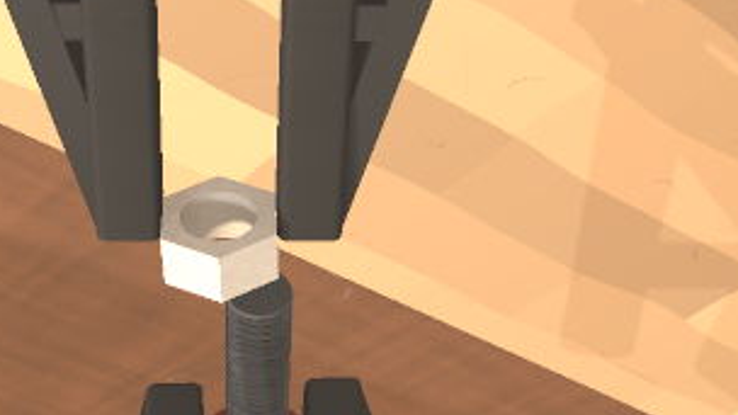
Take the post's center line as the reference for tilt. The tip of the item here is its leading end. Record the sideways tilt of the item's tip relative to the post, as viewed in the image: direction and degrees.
Right, 3°
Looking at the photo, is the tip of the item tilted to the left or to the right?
To the right.
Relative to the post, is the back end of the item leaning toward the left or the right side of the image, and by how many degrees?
Toward the left side, 3 degrees
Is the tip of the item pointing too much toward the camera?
Yes
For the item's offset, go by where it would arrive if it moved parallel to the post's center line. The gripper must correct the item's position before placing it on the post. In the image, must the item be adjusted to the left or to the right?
To the right
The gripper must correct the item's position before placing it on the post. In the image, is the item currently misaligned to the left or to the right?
To the left
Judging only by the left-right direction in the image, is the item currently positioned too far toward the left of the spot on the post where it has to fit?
Yes
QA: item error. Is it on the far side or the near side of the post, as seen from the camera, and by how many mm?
Far side, 1.4 mm
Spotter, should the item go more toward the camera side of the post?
Yes
